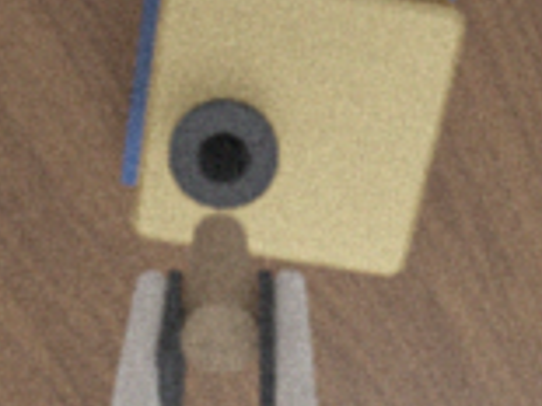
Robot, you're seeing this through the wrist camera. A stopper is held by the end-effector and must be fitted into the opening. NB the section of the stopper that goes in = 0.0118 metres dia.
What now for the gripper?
It's lined up and straight, so slide it straight in.

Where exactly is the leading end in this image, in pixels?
(219, 238)

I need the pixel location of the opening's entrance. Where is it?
(223, 158)

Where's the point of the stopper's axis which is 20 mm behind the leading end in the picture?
(220, 285)

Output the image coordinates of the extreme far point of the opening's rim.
(222, 184)

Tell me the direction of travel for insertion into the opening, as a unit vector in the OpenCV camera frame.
[0.01, -0.45, 0.90]

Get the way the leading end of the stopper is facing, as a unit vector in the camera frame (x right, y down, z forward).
[-0.02, -0.45, 0.89]

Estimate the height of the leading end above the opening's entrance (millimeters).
43.4

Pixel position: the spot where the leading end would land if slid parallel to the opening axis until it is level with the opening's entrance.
(223, 158)

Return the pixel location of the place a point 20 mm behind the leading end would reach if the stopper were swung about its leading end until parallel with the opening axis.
(217, 285)
